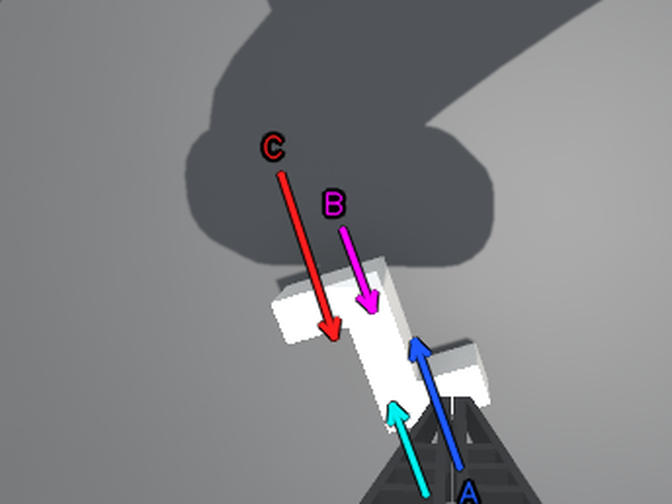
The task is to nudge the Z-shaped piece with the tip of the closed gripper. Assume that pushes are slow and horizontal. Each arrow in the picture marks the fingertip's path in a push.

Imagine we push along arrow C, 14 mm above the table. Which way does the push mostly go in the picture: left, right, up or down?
down

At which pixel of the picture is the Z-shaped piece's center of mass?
(386, 343)

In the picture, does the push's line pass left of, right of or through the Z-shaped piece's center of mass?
Left of it

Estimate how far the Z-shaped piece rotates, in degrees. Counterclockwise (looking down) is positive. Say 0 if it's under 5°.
16
